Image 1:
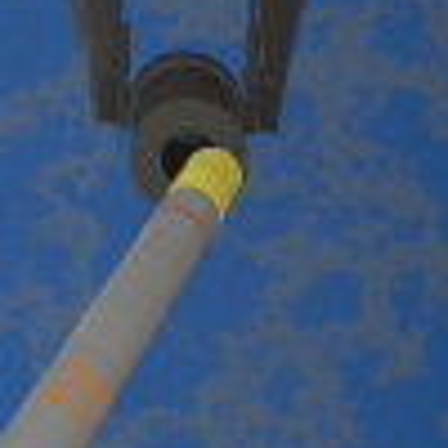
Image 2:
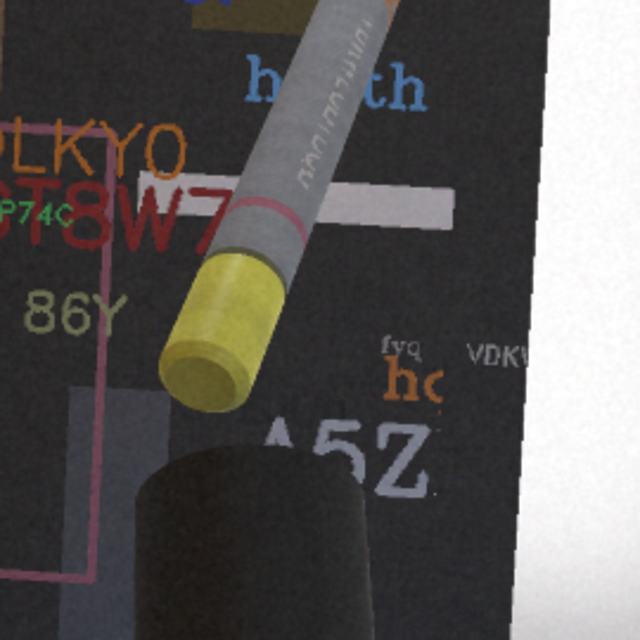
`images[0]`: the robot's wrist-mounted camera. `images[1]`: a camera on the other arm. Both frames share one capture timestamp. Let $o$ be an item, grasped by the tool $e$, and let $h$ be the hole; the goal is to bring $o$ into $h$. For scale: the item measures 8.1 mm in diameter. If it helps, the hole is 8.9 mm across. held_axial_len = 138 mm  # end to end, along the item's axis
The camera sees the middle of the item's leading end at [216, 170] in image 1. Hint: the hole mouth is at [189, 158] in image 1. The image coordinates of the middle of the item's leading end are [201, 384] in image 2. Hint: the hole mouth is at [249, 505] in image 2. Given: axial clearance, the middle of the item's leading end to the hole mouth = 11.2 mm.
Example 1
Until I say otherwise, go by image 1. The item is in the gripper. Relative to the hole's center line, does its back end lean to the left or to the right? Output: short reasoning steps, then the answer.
Leading end at [216, 170]
50 mm back along its center line: [103, 349]
If it were straight, that would be at [232, 269]
The difference has a component of 119.6 px to the left
At about 8.76 px/mm, that's 119.6 / 8.76 = 13.7 mm
Its back end leans asin(13.7 / 50) = 16° that way, so its leading end points to the right
Answer: Left
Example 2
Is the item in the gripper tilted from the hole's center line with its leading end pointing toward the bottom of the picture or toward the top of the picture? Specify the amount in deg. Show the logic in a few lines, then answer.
Leading end at [216, 170]
50 mm back along its center line: [103, 349]
If it were straight, that would be at [232, 269]
The difference has a component of 99.9 px toward the bottom of the picture
At about 8.4 px/mm, that's 99.9 / 8.4 = 11.9 mm
Its back end leans asin(11.9 / 50) = 14° that way, so its leading end points toward the top of the picture
Answer: Up, 14°
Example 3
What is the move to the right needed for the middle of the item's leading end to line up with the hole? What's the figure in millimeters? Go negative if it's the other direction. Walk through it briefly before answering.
Leading end at [216, 170], hole at [189, 158]
Gap along the axis ≈ 11.2 mm
Pushed straight in, it lands at [213, 154]
Its miss has a component of 24.2 px to the right
Scale that way ≈ 6.47 px/mm
Offset = 24.2 / 6.47 = 3.7 mm
Answer: -3.7
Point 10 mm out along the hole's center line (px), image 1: [190, 173]
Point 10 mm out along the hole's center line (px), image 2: [246, 400]
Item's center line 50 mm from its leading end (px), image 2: [333, 63]
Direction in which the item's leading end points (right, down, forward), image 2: [-0.24, 0.55, -0.80]
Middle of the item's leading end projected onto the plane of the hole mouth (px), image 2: [202, 501]
